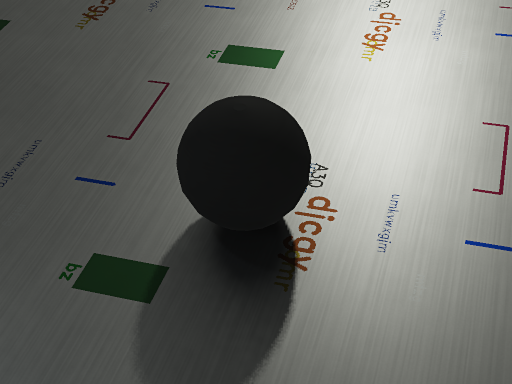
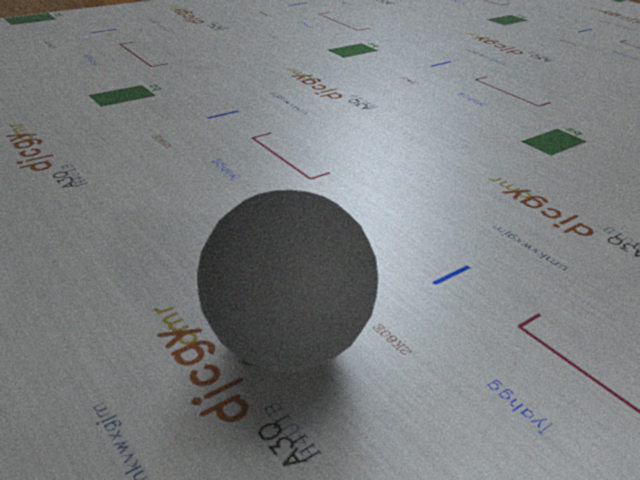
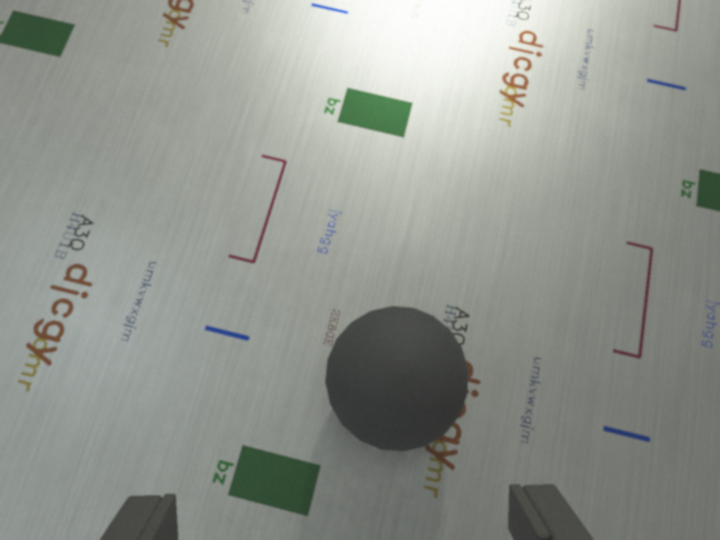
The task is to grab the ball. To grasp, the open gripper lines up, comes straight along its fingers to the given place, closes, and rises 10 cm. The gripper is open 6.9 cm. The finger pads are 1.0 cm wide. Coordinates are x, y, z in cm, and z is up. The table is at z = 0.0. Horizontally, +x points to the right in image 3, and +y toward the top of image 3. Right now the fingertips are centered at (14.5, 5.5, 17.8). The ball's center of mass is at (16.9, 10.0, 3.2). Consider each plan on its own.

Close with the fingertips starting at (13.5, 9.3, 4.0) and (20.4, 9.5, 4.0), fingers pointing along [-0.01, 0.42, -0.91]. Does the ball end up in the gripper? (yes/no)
yes

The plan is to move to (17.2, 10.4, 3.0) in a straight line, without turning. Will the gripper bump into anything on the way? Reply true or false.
true

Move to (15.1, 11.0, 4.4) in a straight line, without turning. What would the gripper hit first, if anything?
The ball

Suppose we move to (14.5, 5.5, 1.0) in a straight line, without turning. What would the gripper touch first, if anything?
Nothing

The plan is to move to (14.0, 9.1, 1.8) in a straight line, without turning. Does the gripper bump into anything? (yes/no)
yes
